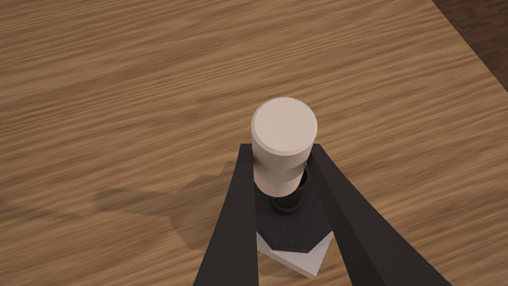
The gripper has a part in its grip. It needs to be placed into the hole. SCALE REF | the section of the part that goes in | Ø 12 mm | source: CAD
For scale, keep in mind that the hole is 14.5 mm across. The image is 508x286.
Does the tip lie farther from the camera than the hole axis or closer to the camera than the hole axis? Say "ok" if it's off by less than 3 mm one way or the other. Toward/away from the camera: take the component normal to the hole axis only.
Closer

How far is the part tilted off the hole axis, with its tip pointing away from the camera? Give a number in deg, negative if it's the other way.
2.4

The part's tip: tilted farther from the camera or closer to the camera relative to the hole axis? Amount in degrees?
Farther, 2.4 degrees

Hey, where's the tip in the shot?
x=274, y=196

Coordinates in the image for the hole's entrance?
x=293, y=174

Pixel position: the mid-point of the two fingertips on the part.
x=279, y=151

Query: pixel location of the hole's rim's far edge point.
x=297, y=163

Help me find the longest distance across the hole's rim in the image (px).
27 px

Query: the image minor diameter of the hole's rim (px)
25 px

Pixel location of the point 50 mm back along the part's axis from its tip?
x=279, y=161

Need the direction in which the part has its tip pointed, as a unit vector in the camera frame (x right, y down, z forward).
[0.03, 0.40, 0.91]

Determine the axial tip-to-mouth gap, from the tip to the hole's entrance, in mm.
2.8 mm

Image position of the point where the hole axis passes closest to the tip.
x=294, y=173

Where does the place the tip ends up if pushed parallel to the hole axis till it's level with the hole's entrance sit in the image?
x=273, y=198
